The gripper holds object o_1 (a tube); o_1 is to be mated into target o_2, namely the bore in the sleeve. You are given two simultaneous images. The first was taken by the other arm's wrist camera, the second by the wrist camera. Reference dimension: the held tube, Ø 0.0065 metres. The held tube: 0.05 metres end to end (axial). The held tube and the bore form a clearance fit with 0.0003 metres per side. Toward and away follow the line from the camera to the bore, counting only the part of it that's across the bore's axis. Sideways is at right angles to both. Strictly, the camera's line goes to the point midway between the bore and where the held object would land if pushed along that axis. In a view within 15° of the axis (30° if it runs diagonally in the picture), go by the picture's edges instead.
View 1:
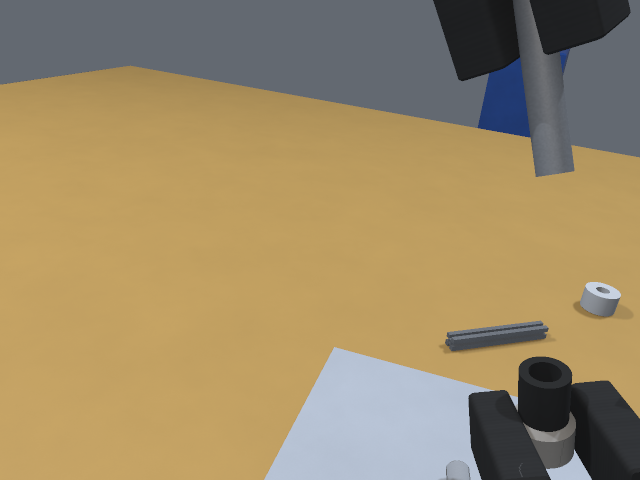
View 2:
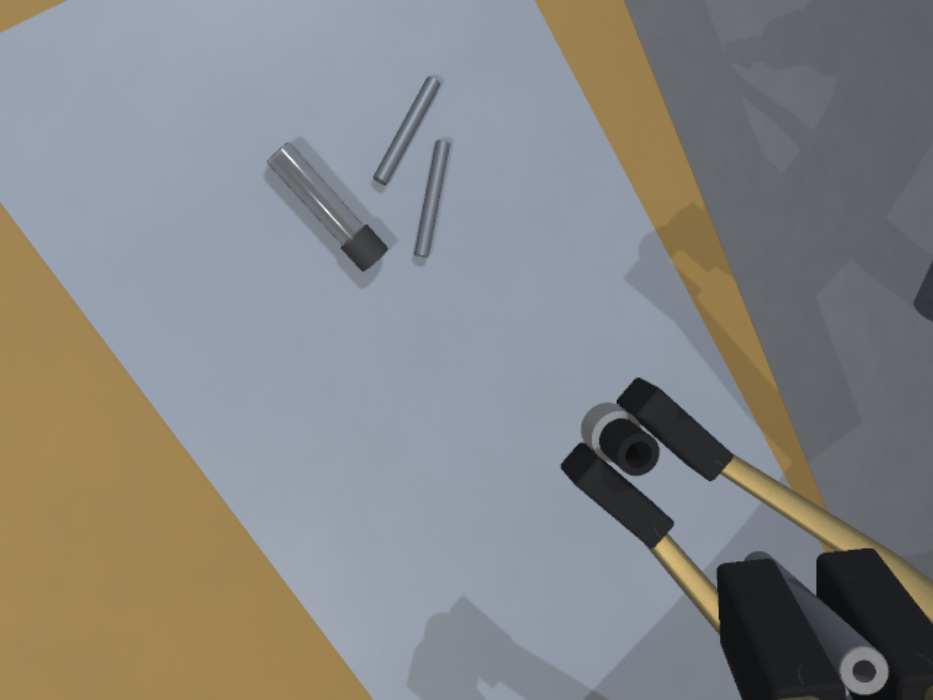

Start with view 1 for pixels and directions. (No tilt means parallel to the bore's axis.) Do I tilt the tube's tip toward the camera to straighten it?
No.
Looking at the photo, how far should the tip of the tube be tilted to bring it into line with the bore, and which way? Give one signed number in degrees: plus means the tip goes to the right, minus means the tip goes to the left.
-9°
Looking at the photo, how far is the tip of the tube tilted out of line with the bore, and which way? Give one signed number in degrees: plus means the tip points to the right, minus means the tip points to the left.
9°
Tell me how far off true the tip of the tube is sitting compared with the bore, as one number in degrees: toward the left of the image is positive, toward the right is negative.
-9°
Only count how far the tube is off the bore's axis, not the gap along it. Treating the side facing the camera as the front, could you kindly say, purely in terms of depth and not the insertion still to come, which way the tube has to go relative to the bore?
Toward the back
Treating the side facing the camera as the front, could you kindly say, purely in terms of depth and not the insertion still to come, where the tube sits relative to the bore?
In front of it
